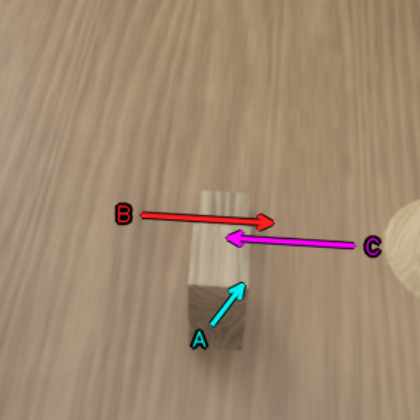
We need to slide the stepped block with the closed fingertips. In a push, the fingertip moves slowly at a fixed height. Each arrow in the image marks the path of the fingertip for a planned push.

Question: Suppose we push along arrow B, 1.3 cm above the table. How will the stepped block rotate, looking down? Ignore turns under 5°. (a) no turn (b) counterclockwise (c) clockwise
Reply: c
